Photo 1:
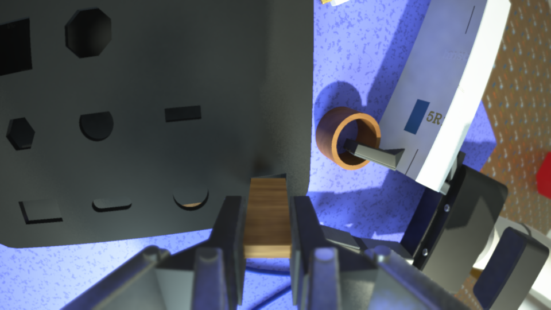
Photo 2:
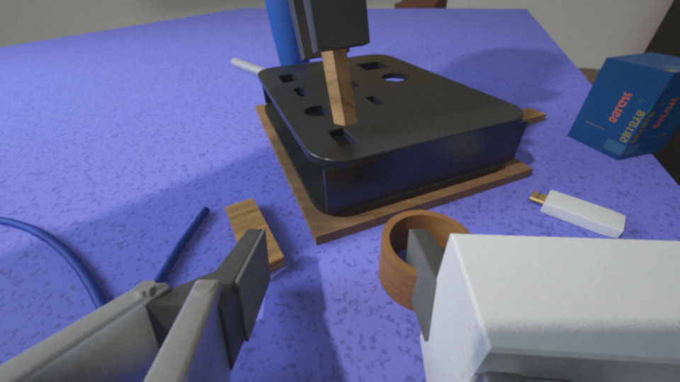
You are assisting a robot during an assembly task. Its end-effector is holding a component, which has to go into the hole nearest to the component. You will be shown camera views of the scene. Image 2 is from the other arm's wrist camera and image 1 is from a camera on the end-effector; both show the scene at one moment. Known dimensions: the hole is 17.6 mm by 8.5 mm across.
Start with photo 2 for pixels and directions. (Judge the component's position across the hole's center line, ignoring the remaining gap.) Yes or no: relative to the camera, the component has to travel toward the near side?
Yes
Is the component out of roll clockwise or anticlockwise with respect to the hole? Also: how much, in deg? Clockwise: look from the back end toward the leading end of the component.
0 deg
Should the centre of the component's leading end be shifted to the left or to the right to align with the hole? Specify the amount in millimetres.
left, 1.8 mm
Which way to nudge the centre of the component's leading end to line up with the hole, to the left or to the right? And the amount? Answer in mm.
left, 1.8 mm
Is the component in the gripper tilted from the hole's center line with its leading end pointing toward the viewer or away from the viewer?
toward
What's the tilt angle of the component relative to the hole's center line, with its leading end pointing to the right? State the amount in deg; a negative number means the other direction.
8
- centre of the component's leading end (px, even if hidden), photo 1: (268, 184)
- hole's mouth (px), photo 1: (269, 184)
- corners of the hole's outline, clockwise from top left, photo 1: (251, 178), (286, 173), (286, 189), (251, 194)
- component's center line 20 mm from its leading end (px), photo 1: (268, 206)
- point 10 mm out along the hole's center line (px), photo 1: (276, 193)
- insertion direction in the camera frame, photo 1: [-0.32, -0.32, 0.89]
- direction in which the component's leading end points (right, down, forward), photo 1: [0.00, -0.36, 0.93]
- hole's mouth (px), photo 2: (342, 136)
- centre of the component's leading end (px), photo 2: (345, 124)
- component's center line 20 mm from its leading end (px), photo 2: (338, 80)
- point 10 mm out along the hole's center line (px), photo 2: (341, 117)
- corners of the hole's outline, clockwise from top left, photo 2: (327, 131), (343, 128), (357, 142), (341, 146)
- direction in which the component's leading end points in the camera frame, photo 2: [0.18, 0.92, 0.35]
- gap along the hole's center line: 5.2 mm
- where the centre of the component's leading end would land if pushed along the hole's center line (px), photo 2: (345, 133)
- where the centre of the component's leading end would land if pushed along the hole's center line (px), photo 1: (264, 179)
